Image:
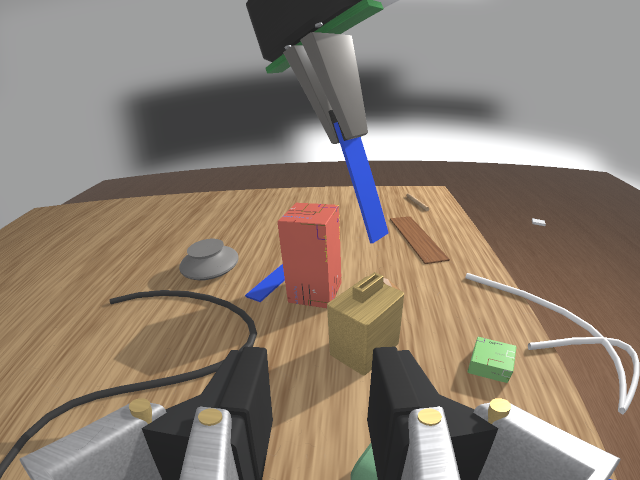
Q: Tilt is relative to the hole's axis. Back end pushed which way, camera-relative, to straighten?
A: Toward the camera.

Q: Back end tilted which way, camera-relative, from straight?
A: Away from the camera.

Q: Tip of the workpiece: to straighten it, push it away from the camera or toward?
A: Away

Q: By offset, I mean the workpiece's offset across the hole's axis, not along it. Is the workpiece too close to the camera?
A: No.

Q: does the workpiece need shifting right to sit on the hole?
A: no

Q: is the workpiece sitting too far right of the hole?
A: yes

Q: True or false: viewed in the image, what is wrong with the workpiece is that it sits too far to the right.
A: True

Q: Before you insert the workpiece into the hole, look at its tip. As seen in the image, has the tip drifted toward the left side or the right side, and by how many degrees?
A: The right side, 16 degrees

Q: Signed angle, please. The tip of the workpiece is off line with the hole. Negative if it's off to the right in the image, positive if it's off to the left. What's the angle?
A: -16°

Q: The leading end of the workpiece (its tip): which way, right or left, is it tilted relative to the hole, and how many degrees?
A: Right, 16°
